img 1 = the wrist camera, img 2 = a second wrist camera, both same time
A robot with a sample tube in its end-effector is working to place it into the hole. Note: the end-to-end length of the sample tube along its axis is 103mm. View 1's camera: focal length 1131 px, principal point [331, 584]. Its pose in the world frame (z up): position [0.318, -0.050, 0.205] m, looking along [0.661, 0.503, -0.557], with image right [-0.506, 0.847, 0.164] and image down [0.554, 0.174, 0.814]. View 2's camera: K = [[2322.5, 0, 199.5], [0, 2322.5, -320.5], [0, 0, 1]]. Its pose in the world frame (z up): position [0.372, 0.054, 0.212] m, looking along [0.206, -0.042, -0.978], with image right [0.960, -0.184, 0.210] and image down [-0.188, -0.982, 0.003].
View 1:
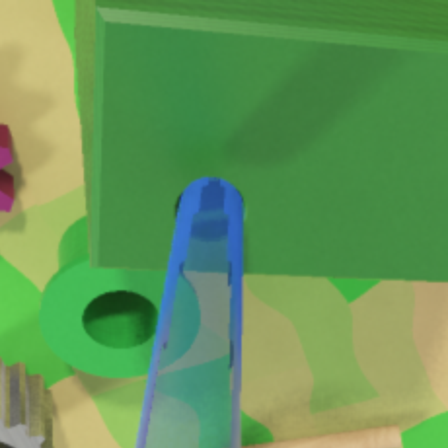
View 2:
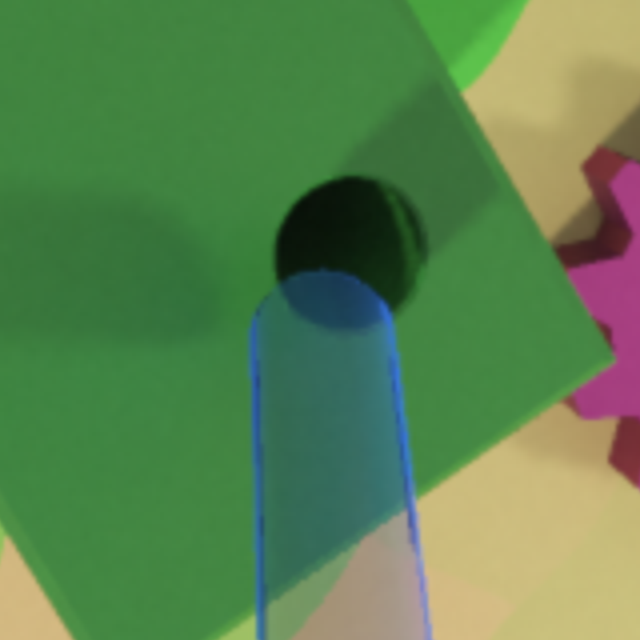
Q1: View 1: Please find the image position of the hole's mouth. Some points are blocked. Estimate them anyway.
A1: [211, 211]
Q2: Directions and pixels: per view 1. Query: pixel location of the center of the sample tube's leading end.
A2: [211, 208]
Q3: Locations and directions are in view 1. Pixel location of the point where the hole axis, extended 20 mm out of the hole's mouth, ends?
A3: [226, 303]
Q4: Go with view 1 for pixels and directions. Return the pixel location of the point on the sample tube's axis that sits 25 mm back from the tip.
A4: [206, 267]
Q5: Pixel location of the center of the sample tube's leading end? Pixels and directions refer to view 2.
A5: [321, 327]
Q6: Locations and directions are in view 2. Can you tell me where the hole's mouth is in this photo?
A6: [350, 254]
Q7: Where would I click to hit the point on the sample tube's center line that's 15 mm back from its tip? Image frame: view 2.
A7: [332, 479]
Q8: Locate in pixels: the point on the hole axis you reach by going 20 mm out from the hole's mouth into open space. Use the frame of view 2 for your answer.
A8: [445, 340]
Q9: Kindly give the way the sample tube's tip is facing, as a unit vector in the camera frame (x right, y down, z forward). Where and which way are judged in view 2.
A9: [0.01, -0.31, 0.95]
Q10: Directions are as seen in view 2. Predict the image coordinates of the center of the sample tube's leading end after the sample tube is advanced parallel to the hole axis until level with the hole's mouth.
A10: [300, 304]
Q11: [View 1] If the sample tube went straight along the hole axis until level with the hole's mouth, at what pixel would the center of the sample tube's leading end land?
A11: [207, 184]
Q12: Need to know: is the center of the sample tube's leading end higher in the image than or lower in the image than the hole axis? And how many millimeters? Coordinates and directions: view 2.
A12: 3 mm lower
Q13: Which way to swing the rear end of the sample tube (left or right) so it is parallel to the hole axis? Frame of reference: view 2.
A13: Right
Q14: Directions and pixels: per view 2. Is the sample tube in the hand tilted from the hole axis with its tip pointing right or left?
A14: Right
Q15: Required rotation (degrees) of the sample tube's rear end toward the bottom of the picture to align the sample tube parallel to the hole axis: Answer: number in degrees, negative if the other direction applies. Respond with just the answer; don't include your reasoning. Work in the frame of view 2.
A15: -18.1
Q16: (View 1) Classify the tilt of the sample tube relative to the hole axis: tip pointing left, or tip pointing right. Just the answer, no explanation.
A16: Right
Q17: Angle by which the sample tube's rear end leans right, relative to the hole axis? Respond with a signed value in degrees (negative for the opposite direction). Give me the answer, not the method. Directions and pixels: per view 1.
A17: -4.4
